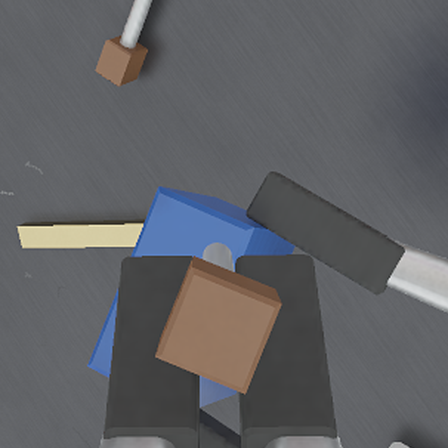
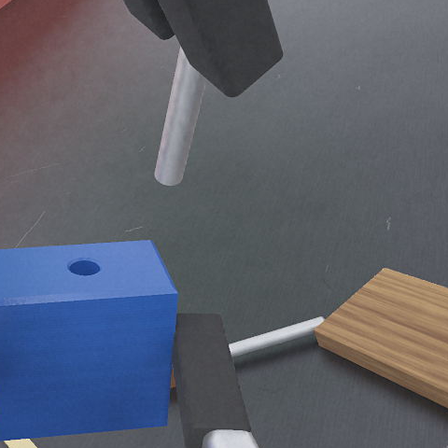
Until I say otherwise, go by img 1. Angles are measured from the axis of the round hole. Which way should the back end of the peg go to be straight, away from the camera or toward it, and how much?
Away from the camera, 19 degrees.
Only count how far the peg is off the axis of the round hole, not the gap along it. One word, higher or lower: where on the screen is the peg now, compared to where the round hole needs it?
higher
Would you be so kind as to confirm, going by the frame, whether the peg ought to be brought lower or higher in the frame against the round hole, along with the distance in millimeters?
Lower, 5.0 mm
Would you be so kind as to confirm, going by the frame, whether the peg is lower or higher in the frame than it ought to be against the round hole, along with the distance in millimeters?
Higher, 5.0 mm
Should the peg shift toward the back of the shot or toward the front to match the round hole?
Toward the back
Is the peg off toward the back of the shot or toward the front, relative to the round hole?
Toward the front
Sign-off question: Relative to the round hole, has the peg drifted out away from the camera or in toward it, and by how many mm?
In toward the camera, 17.0 mm
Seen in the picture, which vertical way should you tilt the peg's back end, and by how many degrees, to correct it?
Up, 7°
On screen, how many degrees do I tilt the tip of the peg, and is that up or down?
7°, down
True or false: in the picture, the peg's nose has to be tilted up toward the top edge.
False
